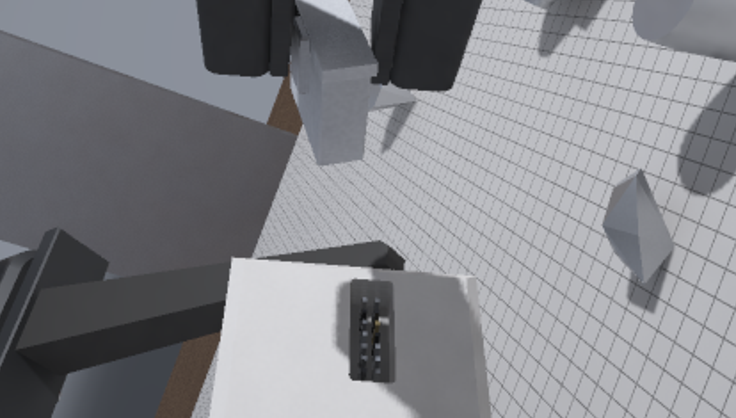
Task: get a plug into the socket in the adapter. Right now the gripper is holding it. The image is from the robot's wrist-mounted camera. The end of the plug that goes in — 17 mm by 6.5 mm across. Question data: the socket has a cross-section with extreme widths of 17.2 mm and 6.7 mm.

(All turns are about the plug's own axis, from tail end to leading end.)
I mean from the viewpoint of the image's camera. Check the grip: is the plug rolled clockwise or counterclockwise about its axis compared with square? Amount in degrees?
17° counterclockwise
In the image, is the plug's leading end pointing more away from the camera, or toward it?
Away
